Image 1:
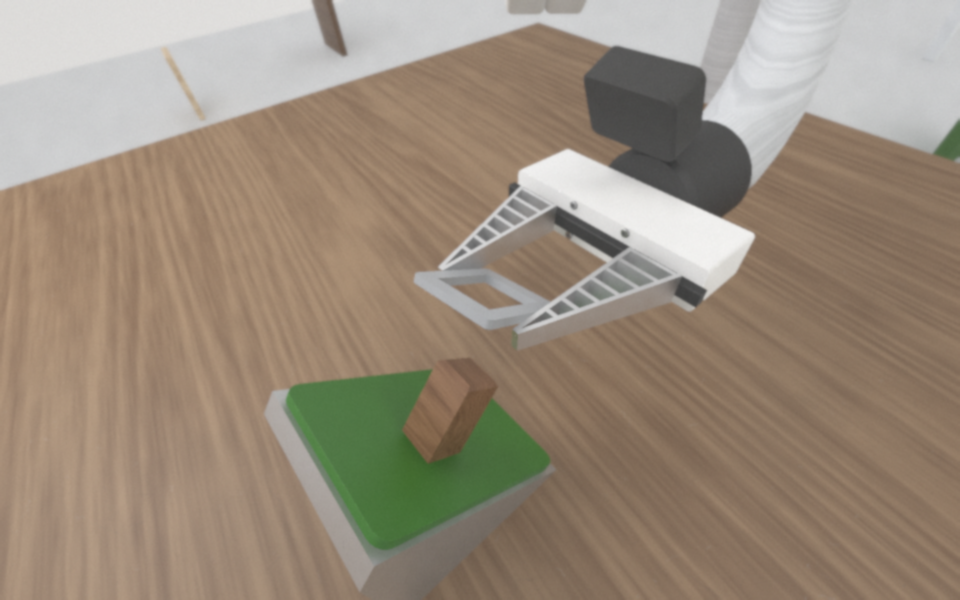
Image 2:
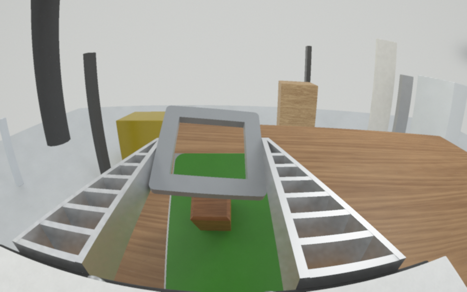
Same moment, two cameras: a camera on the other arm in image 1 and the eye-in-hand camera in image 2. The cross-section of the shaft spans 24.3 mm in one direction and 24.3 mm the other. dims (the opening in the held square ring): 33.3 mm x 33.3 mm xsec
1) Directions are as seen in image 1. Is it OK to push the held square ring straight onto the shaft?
Not yet. Tilt the held square ring's tail end 12 degrees right and 3 degrees to the far side, pivoting on its leading end. Move the held square ring 9.7 mm right and 9.3 mm to the far side. Then push it straight on.
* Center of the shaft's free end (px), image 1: (470, 370)
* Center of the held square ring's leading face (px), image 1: (485, 298)
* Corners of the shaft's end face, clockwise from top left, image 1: (444, 359), (470, 357), (495, 381), (469, 385)
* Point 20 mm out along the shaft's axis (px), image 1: (487, 338)
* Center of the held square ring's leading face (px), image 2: (209, 150)
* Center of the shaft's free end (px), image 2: (210, 200)
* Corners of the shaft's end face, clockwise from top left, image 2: (194, 184), (227, 185), (226, 216), (193, 216)
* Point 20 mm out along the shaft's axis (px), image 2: (206, 190)
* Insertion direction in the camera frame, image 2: [0.00, 0.48, 0.88]
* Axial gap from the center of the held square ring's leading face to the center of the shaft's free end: 40.6 mm
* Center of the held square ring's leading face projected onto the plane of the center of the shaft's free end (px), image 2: (215, 180)
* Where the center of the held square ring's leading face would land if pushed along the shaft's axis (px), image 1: (448, 369)
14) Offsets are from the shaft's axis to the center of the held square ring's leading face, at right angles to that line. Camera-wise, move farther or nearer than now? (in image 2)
Nearer
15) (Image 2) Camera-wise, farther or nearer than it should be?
Farther
